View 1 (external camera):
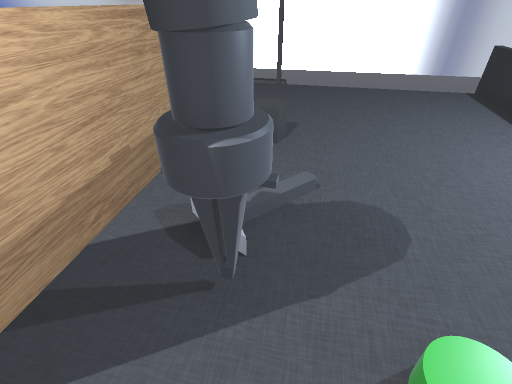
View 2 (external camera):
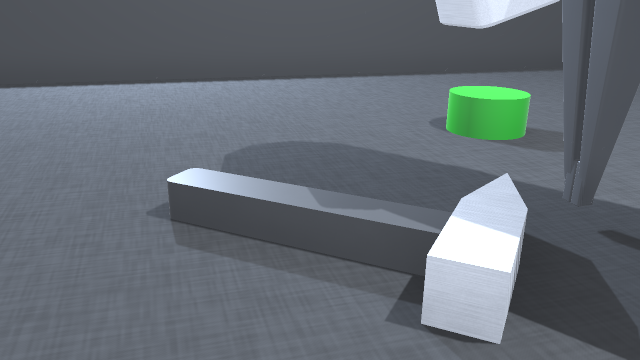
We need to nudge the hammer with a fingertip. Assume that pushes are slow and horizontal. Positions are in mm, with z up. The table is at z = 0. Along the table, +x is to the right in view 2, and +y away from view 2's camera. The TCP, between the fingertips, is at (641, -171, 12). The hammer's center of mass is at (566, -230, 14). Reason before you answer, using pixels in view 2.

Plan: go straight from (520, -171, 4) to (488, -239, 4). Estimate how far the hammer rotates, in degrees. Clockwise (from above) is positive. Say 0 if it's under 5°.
Center of mass: (466, 245)
Path: (349, 211) to (282, 273)
Looking along the push, its line passes 67 mm right of the center of mass.
Pushing on the right turns it counterclockwise.
Answer: -44
